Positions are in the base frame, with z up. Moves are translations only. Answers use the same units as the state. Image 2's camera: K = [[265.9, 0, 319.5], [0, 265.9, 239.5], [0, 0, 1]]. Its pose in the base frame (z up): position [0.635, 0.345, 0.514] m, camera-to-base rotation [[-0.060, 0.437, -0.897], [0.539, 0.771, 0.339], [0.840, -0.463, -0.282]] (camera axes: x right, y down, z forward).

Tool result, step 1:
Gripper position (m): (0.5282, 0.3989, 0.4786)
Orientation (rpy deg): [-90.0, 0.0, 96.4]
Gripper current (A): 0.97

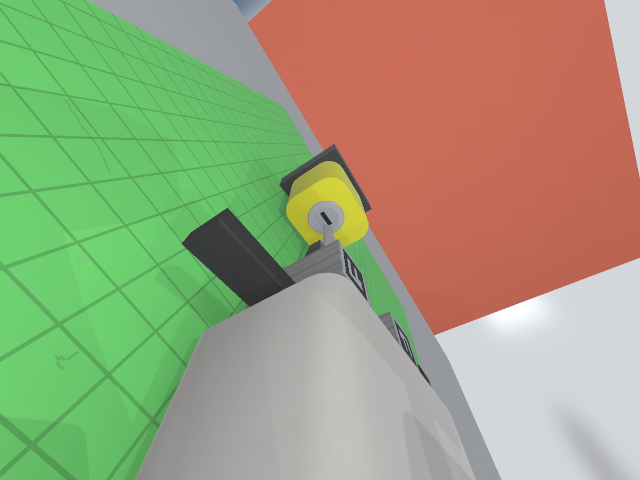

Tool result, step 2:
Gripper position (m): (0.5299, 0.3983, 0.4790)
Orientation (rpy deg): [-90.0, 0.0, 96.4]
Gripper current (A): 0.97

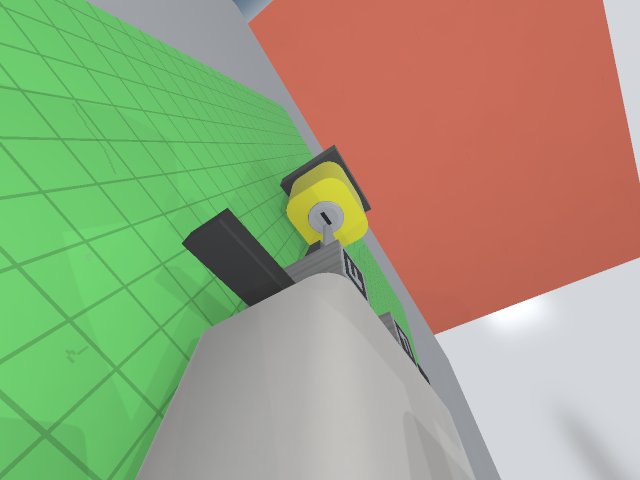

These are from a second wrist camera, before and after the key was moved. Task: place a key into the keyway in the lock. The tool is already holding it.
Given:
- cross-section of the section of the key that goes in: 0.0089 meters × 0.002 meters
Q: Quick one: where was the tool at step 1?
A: (0.5282, 0.3989, 0.4786)
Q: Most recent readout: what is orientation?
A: [-90.0, 0.0, 96.4]
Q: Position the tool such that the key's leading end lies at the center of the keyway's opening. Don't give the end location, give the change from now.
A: (-0.0045, -0.0043, 0.0003)
